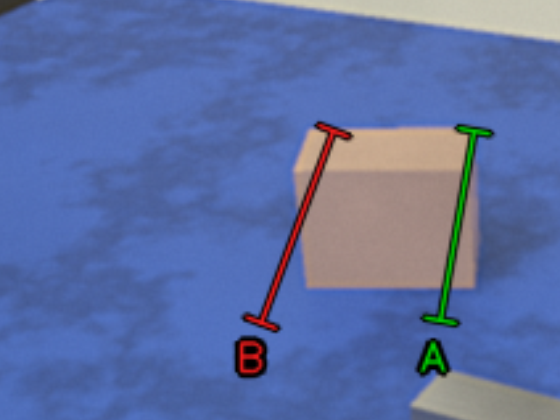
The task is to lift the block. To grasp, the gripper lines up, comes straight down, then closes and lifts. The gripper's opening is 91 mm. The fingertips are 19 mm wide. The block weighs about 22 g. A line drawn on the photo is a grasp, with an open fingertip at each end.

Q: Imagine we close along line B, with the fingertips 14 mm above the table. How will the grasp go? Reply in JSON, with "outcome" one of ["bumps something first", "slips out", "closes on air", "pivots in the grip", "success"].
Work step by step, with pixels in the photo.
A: Open fingertips: (261, 322) and (333, 130)
Way in: clear.
The fingers overlap it by 15 mm from their tips.
Width at the pads: 21 mm
Once gripped, the pads press on it head-on.
Weight: about 22 g
Center of mass: (391, 207), 17 mm horizontally from the middle of where it's gripped
The pads can hold that.
Answer: {"outcome": "success"}
